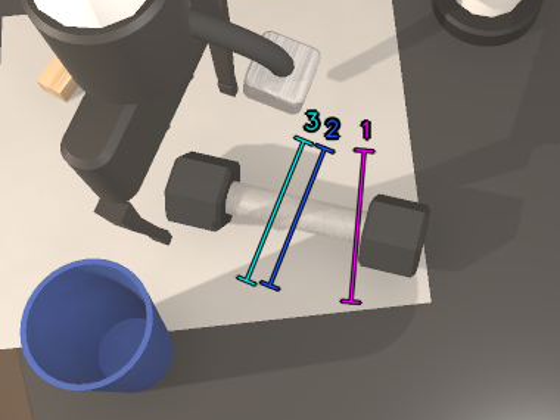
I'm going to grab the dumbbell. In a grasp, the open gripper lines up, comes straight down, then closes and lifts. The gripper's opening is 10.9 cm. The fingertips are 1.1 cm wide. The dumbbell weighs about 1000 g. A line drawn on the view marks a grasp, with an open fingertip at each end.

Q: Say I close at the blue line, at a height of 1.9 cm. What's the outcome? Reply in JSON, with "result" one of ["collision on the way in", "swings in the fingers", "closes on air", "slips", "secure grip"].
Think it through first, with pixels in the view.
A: Open fingertips: (269, 285) and (324, 148)
Way in: clear.
The fingers overlap it by 1.7 cm from their tips.
Width at the pads: 2.4 cm
Once gripped, the pads press on it about 5° from head-on.
Weight: about 1000 g
Center of mass: (298, 212), 0.0 cm horizontally from the middle of where it's gripped
The pads can hold that.
Answer: {"result": "secure grip"}
